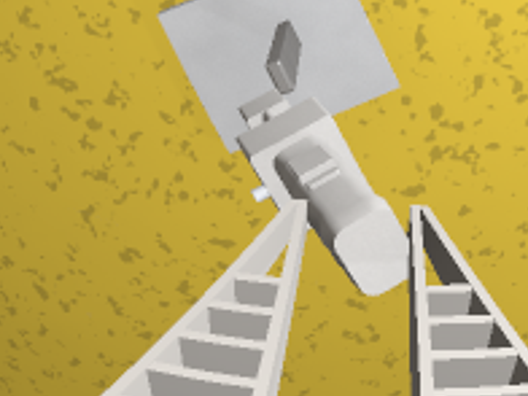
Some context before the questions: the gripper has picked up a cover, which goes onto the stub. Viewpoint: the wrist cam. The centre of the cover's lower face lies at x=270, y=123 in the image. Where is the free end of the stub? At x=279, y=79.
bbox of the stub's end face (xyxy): [267, 63, 292, 95]
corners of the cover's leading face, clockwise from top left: x=237, y=107, x=275, y=87, x=303, y=138, x=266, y=158
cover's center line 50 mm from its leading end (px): x=344, y=215
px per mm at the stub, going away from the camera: 3.0
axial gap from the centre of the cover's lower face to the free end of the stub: 32.0 mm
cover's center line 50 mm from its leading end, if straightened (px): x=247, y=230
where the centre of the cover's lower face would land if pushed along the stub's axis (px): x=280, y=80
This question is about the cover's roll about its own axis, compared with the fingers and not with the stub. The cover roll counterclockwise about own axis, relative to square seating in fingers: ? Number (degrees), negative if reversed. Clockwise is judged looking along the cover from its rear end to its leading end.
27.5
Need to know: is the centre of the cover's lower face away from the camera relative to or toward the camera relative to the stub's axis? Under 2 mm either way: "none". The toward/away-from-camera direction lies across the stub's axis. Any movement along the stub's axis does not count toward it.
none
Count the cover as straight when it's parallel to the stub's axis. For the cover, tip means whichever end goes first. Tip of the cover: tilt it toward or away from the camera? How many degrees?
Toward, 6.4°
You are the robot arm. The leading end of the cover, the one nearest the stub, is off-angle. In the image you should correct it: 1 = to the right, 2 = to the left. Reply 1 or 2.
1
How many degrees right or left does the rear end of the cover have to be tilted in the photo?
19.5° left.
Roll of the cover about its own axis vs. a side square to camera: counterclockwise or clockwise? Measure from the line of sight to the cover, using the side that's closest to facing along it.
clockwise
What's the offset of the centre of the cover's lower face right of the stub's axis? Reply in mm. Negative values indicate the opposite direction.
0.1
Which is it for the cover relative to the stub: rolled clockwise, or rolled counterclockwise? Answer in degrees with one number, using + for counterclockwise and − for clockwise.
0.0
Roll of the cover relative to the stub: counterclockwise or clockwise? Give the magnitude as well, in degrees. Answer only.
0.0°
